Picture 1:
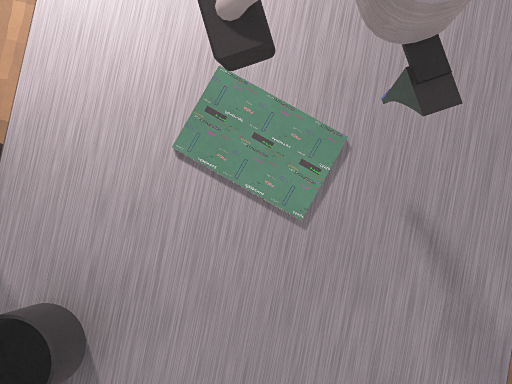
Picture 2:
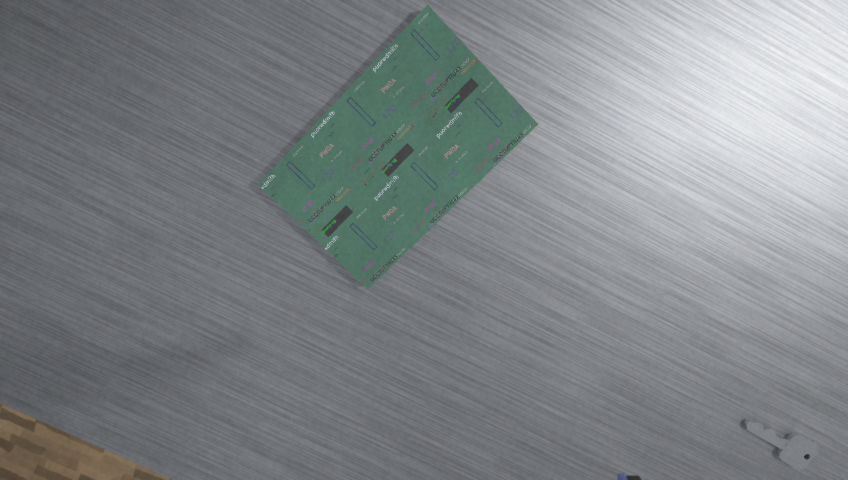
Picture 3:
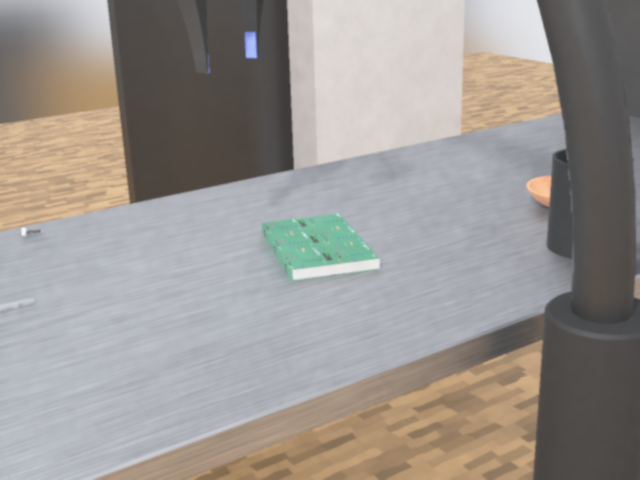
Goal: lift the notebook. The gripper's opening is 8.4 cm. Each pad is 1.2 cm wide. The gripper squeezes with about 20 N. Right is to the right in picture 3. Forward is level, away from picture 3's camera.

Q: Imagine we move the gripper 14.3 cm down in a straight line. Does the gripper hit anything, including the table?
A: No
